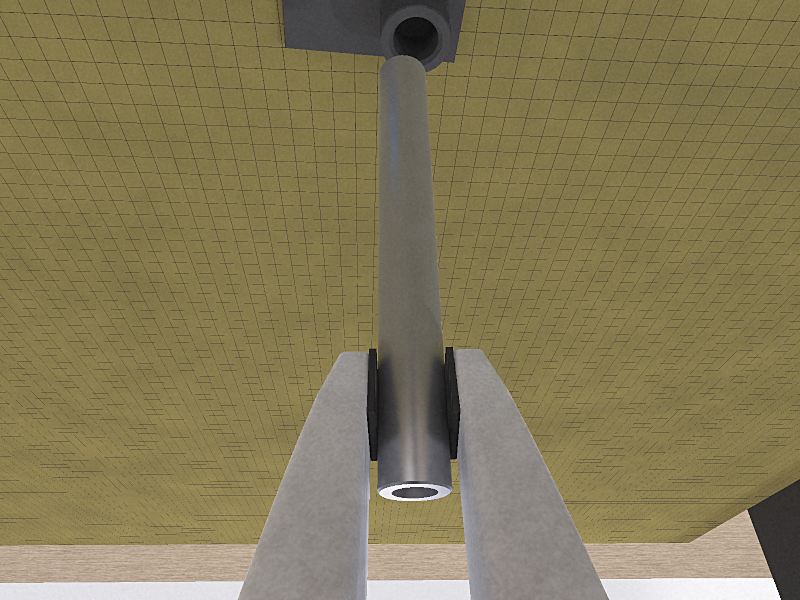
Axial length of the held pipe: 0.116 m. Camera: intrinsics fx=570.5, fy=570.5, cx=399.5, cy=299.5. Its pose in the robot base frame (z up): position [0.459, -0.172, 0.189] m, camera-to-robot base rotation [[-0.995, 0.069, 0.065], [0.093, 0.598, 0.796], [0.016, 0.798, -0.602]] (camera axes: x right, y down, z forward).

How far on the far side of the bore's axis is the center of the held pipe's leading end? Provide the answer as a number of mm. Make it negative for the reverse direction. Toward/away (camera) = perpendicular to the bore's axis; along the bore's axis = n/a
0

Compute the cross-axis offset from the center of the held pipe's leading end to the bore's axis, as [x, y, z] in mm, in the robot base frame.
[-4.4, 0.6, 0.0]

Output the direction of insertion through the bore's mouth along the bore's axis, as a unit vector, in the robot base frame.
[0.00, 0.00, -1.00]

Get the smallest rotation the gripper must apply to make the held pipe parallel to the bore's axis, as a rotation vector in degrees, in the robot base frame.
[5, 0, 0]

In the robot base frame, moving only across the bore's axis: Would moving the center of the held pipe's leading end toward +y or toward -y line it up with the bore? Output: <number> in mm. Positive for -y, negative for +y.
-1

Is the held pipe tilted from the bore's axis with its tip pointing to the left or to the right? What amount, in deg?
0.2° right

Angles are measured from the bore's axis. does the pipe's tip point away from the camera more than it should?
no

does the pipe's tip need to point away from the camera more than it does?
yes
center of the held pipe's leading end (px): (402, 76)
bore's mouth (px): (415, 41)
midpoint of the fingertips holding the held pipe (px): (411, 371)
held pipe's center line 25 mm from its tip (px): (404, 137)
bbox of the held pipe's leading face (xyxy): [378, 55, 425, 95]
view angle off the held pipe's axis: 36.6°
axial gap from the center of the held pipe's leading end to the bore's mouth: 19 mm
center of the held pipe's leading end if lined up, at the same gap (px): (417, 76)
